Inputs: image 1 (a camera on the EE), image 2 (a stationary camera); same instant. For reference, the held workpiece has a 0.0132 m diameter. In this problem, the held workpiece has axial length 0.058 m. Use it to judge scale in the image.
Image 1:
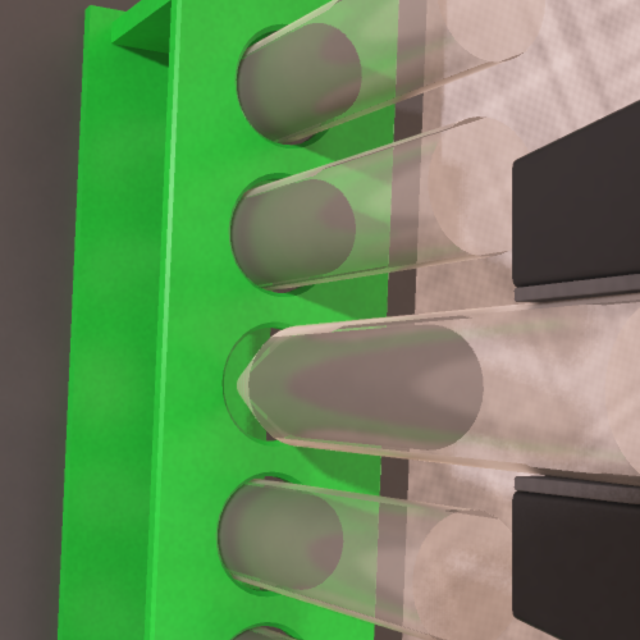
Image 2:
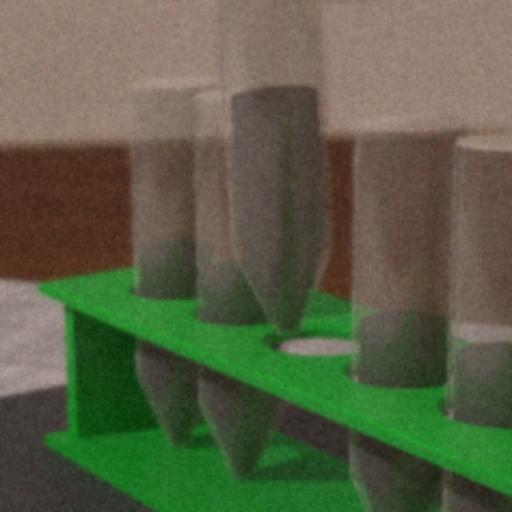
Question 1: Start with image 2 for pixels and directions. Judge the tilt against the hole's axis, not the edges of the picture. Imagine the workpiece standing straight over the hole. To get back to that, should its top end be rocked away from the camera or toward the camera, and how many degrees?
Away from the camera, 3.3 degrees.

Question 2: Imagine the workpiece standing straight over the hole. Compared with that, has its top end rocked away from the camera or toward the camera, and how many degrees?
Toward the camera, 3.3 degrees.

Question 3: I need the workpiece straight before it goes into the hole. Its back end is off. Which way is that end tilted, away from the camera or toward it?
Toward the camera.

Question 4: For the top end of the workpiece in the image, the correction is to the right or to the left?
right

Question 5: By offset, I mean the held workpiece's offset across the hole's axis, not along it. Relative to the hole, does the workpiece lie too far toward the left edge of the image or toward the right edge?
It lies too far toward the left edge.

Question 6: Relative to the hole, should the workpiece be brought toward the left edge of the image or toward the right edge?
It should be brought toward the right edge.

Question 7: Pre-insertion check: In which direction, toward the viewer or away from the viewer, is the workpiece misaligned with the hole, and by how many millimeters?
Toward the viewer, 3.4 mm
